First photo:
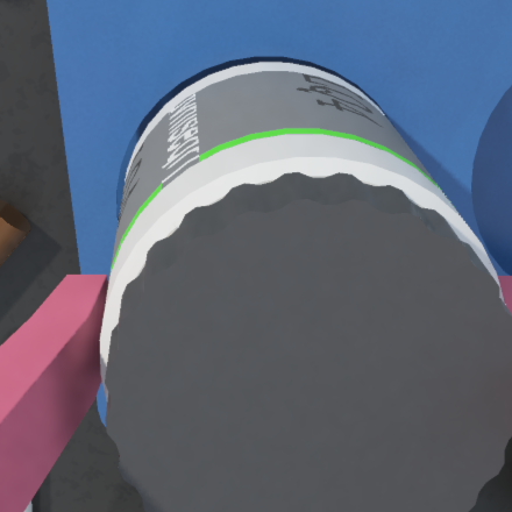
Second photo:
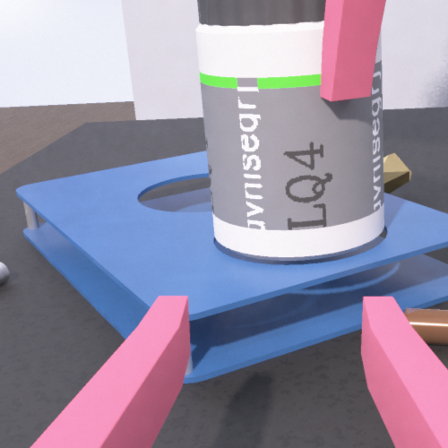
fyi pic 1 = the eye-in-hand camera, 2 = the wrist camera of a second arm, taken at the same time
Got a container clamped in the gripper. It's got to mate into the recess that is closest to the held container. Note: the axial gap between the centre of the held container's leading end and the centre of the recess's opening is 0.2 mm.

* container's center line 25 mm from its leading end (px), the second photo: (295, 162)
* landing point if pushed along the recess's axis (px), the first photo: (269, 203)
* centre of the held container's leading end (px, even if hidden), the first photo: (269, 203)
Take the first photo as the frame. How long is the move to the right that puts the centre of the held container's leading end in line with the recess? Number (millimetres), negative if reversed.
-0.6
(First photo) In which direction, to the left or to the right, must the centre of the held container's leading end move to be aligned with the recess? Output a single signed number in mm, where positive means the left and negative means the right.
0.6
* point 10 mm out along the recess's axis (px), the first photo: (270, 219)
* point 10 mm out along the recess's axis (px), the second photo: (298, 206)
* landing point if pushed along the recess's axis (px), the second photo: (299, 232)
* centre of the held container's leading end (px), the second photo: (299, 232)
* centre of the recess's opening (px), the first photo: (266, 203)
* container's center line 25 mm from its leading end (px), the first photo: (279, 245)
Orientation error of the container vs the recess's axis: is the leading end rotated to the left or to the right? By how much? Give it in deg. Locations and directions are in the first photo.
0 degrees
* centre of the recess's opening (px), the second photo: (300, 233)
